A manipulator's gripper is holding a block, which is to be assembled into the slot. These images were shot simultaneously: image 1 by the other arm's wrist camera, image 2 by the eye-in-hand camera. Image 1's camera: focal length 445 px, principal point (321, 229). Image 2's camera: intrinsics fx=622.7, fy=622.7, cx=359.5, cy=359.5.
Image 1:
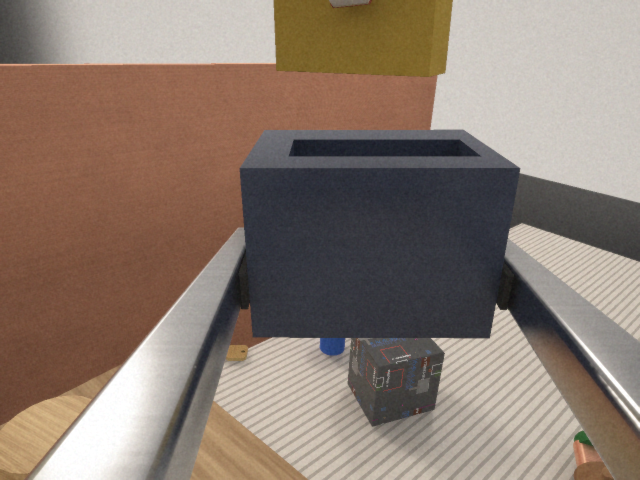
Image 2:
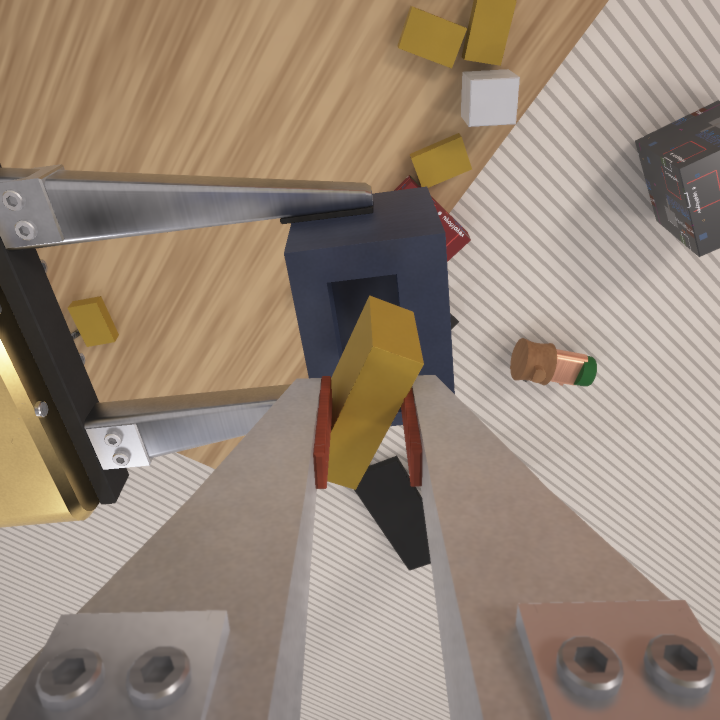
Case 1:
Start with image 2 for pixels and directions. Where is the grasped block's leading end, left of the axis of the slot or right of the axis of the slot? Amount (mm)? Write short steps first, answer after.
Leading end at (361, 365), slot at (371, 350)
Gap along the axis ≈ 16.5 mm
Pushed straight in, it lands at (360, 331)
Its miss has a component of 10.0 px left
Scale that way ≈ 3.87 px/mm
Offset = 10.0 / 3.87 = 2.6 mm
Final answer: 2.6 mm left
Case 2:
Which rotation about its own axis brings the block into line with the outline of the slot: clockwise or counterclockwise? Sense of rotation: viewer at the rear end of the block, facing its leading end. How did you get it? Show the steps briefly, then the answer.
Across its leading end, its midline runs from (340, 358) to (382, 372)
Matched to the slot, that would run from (339, 368) to (384, 362)
So it's rolled about 30° clockwise
Final answer: counterclockwise
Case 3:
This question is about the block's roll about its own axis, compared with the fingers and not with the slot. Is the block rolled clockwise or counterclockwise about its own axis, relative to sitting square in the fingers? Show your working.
Across its leading end, its midline runs from (340, 358) to (382, 372)
Square in the fingers, that would run from (338, 366) to (384, 364)
So it's rolled about 24° clockwise
Final answer: clockwise
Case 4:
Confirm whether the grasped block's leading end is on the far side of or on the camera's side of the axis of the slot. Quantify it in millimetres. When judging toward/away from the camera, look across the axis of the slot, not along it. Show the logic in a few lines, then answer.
Image 2: leading end at (361, 365), slot at (371, 350)
Image 1: leading end at (357, 72), slot at (380, 147)
Let g be the gap along the axis, d the offset away from image 2's camera, and s the offset to the right in image 2
s ≈ -2.6 mm
In image 2 it looks 3.3 mm out along the axis: 0.5 g + 0.87 d + 0.01 s = 3.3
In image 1 it looks 15.5 mm out along the axis: 0.97 g + 0.01 d + 0.22 s = 15.5
Solving: g = 16.6 mm, d = -5.7 mm
Final answer: 5.7 mm to the camera's side
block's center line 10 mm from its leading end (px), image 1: (358, 19)
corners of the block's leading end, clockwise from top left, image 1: (276, 70), (302, 68), (445, 73), (429, 77)
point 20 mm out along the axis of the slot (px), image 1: (385, 53)
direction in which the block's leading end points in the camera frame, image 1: [0.00, 0.92, 0.40]
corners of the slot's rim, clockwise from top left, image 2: (326, 282), (396, 274), (411, 410), (349, 417)
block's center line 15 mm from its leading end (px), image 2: (362, 402)
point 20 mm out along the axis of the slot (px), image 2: (374, 393)
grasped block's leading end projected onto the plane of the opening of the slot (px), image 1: (355, 149)
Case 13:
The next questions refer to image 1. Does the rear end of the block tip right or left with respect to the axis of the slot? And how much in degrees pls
0°
